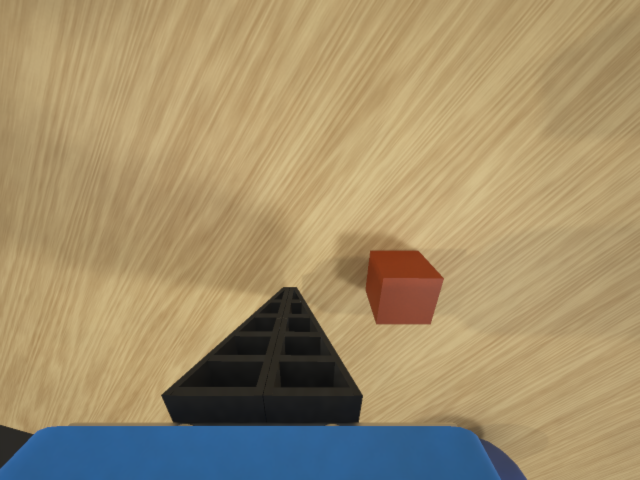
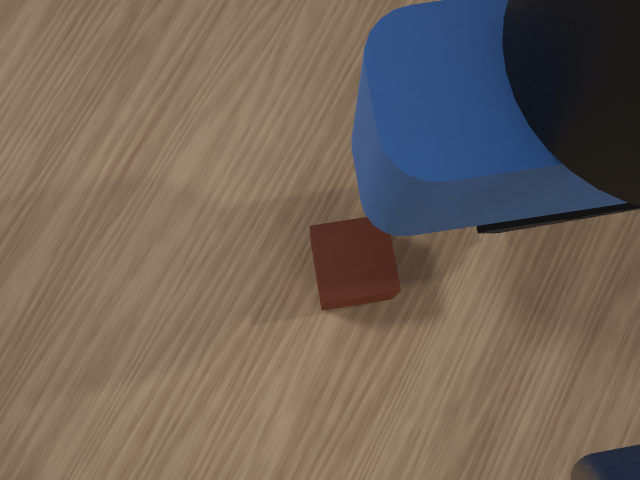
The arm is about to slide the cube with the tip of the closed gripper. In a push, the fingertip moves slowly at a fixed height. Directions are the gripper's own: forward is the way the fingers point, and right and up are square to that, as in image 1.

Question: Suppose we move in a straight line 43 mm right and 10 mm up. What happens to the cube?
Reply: It slides along with almost no turn.
